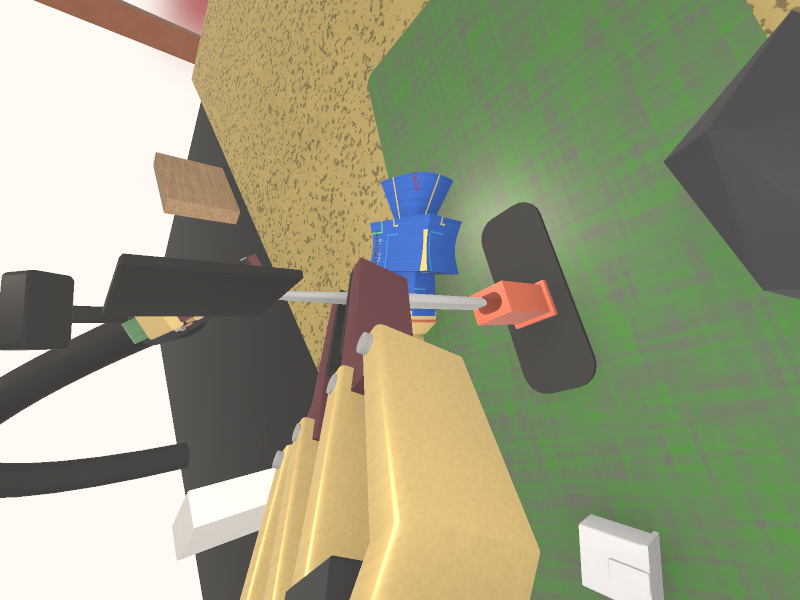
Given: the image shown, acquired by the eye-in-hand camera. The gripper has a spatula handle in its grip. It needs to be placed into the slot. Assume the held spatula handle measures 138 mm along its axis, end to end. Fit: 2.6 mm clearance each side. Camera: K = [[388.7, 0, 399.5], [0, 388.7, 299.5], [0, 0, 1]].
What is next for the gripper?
It's lined up and straight, so slide it straight in.
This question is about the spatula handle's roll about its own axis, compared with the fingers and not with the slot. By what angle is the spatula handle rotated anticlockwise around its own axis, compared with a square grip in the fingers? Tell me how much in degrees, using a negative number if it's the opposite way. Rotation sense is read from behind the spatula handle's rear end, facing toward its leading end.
-21
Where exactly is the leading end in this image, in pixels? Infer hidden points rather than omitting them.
[482, 304]
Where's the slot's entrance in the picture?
[489, 303]
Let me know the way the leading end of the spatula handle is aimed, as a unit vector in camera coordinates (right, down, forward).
[0.74, 0.03, 0.67]
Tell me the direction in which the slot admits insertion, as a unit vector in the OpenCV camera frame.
[0.74, 0.03, 0.67]
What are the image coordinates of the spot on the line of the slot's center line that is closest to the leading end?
[482, 303]
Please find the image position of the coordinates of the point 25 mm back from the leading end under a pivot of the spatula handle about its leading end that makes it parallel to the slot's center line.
[446, 302]
